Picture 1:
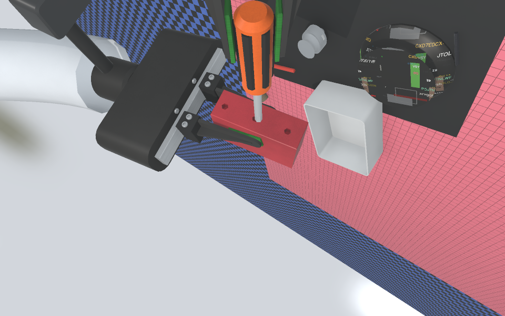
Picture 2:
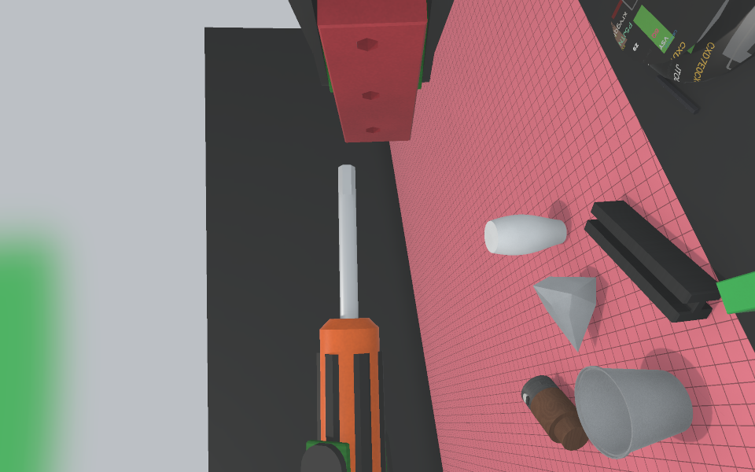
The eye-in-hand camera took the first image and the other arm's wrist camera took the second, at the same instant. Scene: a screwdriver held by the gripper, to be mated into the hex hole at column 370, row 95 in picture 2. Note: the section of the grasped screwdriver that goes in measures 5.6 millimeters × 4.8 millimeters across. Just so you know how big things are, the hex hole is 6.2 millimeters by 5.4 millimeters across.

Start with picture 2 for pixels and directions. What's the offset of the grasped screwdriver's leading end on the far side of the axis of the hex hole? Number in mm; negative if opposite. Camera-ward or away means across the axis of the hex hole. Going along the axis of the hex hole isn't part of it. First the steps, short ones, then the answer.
Picture 2: tip at (346, 166), hex hole at (370, 95)
Picture 1: tip at (258, 119), hex hole at (255, 118)
Let g be the gap along the axis, d the offset away from picture 2's camera, and s the offset to the right in picture 2
s ≈ -8.3 mm
In picture 2 it looks 21.9 mm out along the axis: 0.9 g + 0.43 d + 0.01 s = 21.9
In picture 1 it looks 2.2 mm across the axis (right is positive): 0.86 d + 0.51 s = 2.2
Solving: g = 20.9 mm, d = 7.5 mm
So: 7.5
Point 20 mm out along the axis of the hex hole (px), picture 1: (254, 107)
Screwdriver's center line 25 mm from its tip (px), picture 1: (257, 103)
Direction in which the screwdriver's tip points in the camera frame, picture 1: [0.04, 0.32, 0.95]
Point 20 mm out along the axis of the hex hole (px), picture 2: (372, 155)
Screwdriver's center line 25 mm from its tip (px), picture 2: (347, 242)
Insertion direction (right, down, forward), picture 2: [-0.03, -0.99, 0.16]
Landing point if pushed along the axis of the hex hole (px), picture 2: (345, 106)
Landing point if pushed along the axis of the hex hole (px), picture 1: (259, 130)
